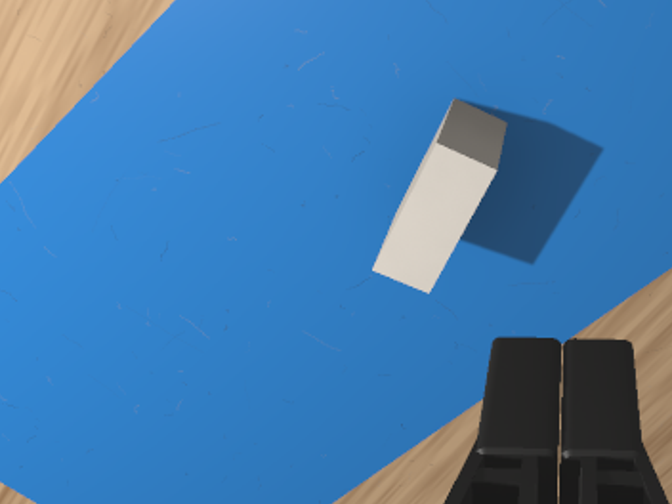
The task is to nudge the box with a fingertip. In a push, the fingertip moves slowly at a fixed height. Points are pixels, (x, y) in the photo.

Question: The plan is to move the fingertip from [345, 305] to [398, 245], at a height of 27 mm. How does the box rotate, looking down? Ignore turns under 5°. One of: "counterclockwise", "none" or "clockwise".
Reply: none
